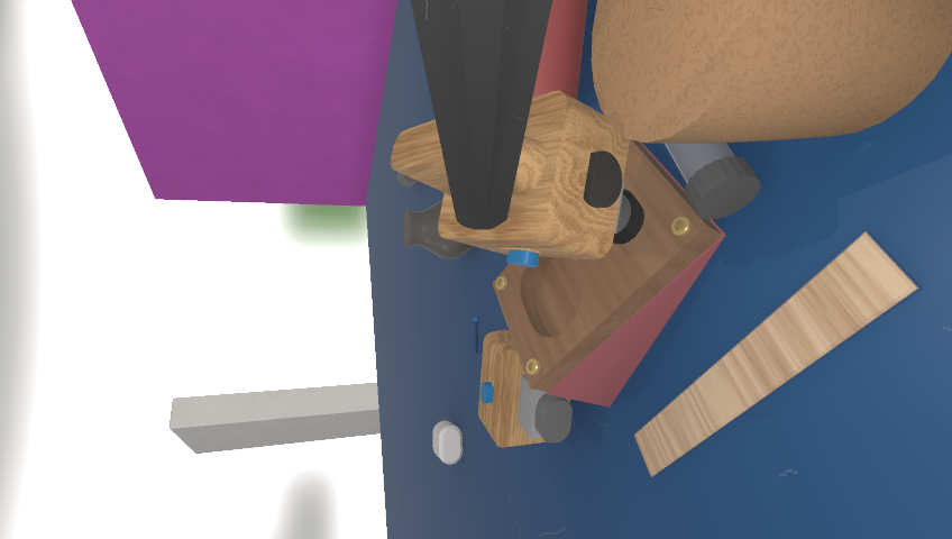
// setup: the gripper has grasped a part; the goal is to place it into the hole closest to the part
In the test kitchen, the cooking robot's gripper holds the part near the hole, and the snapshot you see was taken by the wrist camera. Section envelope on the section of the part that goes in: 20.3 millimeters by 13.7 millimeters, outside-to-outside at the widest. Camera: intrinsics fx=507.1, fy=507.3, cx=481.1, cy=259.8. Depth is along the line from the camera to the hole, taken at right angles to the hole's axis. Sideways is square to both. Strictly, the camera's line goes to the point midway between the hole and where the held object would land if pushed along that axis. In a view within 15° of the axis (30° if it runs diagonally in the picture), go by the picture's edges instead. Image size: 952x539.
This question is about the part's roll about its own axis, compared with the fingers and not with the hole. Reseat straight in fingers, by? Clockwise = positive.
-23°
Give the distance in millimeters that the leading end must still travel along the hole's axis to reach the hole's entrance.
10.9 mm
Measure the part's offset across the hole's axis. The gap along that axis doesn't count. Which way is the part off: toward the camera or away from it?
Toward the camera, 5.3 mm.
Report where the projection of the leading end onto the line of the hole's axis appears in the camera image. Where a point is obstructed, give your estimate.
x=598, y=204
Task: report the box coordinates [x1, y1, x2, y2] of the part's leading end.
[583, 194, 630, 234]
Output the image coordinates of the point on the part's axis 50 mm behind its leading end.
x=484, y=168
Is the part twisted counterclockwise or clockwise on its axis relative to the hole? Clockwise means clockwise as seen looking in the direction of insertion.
counterclockwise
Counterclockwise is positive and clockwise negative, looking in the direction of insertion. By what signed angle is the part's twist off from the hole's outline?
+42°
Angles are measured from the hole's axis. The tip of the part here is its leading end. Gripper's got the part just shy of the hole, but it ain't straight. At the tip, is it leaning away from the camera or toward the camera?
Away
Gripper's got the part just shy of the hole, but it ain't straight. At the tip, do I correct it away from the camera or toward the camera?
Toward
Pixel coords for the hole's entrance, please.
x=619, y=216
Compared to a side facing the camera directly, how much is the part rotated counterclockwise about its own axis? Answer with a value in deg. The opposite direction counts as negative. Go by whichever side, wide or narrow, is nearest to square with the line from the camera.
18
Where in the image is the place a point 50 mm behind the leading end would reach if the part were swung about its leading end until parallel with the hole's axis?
x=484, y=151
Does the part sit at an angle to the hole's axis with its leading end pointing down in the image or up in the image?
up
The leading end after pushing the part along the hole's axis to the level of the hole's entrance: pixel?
x=627, y=226
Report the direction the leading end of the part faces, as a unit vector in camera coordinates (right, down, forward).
[0.79, 0.20, 0.58]
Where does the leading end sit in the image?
x=606, y=215
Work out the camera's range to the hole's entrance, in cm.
18.1 cm
